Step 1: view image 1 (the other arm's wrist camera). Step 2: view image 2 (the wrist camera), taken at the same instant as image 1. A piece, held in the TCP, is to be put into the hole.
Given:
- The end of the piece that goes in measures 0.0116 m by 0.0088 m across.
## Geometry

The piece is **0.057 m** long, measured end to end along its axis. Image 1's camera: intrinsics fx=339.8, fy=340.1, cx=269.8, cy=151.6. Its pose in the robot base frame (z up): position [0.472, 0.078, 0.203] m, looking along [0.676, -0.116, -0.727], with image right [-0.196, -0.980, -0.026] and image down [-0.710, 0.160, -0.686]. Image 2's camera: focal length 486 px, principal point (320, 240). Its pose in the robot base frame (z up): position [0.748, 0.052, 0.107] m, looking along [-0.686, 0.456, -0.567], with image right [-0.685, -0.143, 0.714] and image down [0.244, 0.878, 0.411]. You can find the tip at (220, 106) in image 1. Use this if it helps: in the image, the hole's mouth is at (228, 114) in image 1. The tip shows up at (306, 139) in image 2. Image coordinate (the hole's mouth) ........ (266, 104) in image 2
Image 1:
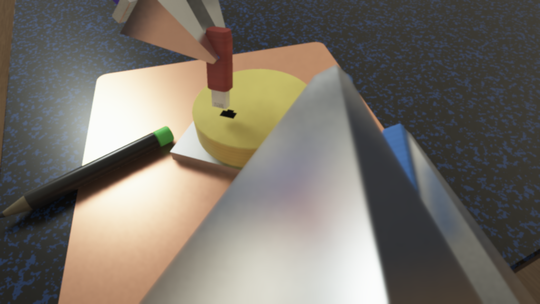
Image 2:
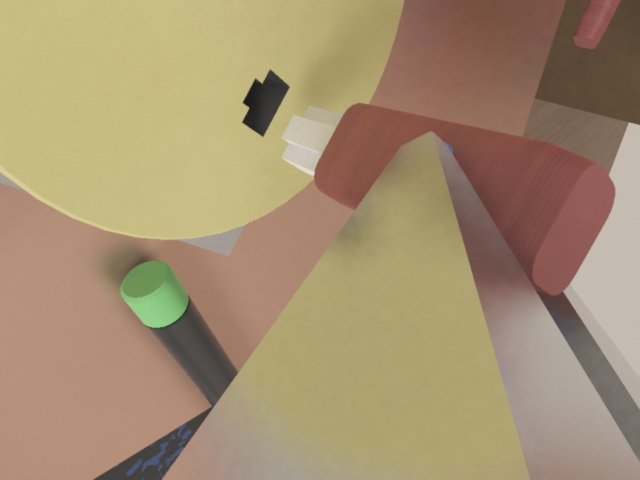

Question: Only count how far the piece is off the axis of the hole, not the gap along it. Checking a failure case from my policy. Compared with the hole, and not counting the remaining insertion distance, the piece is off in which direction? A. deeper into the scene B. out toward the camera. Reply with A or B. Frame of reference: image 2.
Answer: A

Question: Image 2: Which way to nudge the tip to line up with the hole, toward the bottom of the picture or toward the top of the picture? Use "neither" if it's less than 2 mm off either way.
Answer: up

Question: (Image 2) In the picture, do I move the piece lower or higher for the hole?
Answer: Move it higher in the picture.

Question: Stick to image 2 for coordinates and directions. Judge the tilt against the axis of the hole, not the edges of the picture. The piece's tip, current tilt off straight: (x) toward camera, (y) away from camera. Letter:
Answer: y

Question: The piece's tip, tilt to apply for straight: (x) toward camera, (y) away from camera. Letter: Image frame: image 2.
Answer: x
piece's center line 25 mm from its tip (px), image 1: (219, 74)
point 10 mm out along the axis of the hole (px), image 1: (226, 104)
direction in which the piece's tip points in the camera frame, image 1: [-0.05, 0.83, 0.56]
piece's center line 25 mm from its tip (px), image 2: (390, 168)
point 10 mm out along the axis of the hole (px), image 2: (299, 117)
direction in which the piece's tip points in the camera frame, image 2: [-0.57, -0.34, 0.74]
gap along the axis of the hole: 11 mm
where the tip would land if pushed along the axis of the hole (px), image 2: (271, 124)
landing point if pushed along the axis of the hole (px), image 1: (222, 116)

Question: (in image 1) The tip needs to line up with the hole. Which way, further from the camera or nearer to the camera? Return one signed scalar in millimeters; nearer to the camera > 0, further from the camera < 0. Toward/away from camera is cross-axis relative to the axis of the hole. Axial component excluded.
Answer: -2
